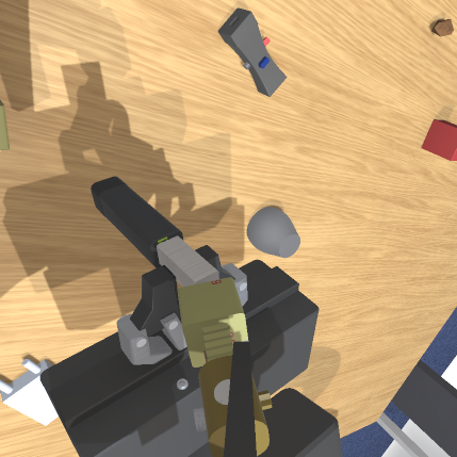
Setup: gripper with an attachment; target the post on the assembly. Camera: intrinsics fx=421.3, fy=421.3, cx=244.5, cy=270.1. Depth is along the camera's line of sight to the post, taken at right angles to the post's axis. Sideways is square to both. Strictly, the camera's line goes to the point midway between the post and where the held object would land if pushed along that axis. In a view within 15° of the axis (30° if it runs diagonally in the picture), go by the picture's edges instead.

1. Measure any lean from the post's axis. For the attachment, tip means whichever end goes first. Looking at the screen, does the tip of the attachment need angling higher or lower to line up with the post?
Lower

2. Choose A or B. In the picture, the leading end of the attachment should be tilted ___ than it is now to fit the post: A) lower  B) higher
A

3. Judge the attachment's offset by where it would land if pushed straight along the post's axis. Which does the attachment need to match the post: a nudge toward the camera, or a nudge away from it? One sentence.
It needs a nudge away from the camera.

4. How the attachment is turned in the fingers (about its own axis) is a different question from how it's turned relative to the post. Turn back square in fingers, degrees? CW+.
+6°

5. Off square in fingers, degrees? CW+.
-6°

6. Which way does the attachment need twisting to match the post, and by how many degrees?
Clockwise, 3°

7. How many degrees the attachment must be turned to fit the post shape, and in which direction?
3° clockwise

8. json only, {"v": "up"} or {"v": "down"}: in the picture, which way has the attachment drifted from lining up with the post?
{"v": "down"}

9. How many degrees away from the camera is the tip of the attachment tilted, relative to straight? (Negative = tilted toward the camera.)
18°
